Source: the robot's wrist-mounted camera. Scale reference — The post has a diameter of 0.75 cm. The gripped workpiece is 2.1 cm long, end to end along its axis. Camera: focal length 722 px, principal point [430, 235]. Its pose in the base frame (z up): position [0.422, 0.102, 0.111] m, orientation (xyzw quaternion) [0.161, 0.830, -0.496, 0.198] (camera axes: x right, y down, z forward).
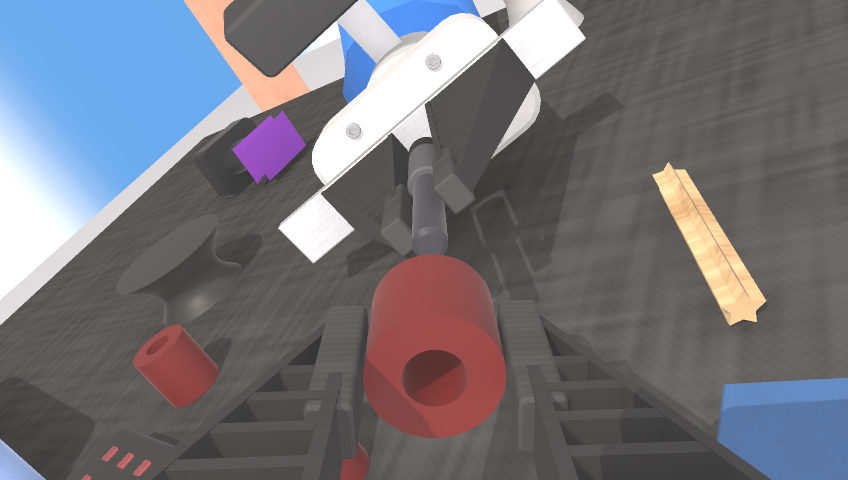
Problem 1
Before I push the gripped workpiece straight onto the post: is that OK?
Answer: Yes. It's lined up and straight, so push it straight on.

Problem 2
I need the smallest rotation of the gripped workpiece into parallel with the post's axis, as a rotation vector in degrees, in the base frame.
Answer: [0, 0, 0]

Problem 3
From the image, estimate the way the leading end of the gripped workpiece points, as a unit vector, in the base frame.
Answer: [0.00, -0.99, -0.12]

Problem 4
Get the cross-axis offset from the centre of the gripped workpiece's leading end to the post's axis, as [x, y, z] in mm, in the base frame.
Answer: [0.0, 0.0, 0.0]

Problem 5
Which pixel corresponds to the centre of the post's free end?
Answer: [430, 245]

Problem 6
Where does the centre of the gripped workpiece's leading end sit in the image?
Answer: [432, 308]

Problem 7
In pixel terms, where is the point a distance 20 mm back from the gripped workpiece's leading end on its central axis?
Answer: [434, 373]

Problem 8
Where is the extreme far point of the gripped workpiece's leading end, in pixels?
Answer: [434, 361]

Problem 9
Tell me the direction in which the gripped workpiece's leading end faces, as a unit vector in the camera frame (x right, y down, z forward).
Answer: [-0.01, -0.37, 0.93]

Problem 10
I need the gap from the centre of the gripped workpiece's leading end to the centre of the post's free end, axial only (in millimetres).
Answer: 28.0 mm

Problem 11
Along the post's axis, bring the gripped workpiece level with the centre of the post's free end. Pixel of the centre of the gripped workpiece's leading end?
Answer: [430, 245]
